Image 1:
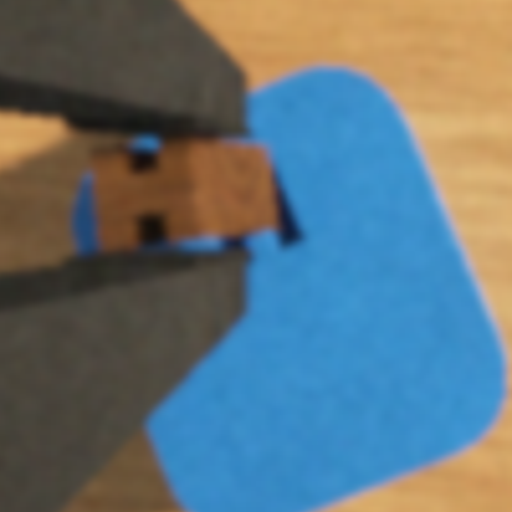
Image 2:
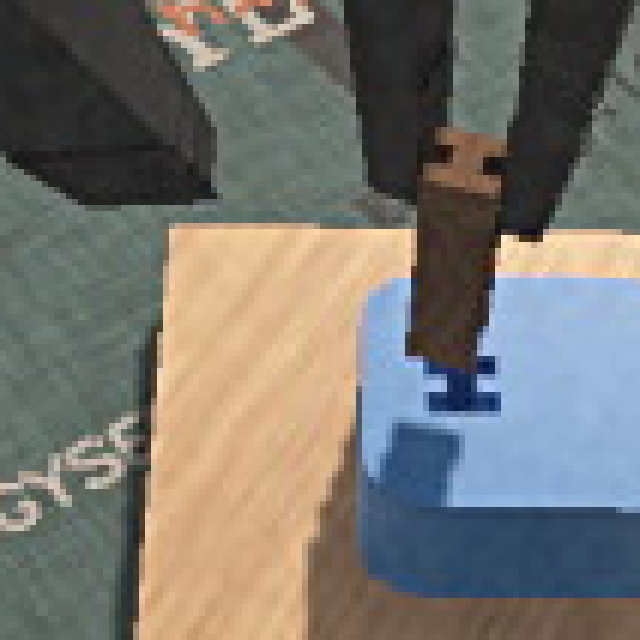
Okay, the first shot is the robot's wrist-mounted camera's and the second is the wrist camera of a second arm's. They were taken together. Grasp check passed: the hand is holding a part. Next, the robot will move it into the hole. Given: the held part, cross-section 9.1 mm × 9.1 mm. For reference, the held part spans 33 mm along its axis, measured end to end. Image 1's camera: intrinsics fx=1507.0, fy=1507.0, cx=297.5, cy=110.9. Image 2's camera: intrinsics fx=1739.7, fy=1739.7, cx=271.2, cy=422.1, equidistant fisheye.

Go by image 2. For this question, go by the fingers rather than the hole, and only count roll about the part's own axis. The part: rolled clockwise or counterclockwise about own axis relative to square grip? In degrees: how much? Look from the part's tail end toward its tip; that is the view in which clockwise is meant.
counterclockwise, 7°
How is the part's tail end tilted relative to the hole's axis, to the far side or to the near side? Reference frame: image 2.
near side
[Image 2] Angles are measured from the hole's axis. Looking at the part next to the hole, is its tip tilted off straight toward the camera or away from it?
Its tip is tilted off away from the camera.
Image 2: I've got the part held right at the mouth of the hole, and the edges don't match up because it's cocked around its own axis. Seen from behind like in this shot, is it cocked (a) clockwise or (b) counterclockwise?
a
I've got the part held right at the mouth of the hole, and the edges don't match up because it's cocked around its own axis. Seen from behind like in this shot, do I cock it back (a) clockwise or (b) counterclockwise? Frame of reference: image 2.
b
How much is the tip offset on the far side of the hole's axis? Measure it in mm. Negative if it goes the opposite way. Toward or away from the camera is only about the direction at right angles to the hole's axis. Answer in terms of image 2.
0.3
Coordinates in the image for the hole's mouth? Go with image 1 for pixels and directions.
(249, 217)
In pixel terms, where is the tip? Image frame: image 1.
(232, 193)
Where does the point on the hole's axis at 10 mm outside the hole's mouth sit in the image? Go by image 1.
(234, 216)
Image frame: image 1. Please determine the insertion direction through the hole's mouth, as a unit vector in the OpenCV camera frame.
[0.13, 0.08, 0.99]
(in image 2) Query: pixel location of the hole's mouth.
(461, 384)
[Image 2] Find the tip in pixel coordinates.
(446, 338)
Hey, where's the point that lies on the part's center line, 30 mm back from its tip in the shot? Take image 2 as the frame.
(465, 178)
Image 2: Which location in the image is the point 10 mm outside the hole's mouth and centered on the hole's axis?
(467, 334)
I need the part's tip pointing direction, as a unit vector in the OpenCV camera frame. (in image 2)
[0.01, 0.58, 0.82]
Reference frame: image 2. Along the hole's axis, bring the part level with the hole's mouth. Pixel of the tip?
(442, 381)
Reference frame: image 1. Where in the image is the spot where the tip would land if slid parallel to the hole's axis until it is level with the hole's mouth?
(245, 195)
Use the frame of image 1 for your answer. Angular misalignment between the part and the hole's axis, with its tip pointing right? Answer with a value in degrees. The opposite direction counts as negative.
3
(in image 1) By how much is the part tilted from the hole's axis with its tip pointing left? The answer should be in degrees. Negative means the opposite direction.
-3
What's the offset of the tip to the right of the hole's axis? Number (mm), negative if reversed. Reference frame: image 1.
-0.5
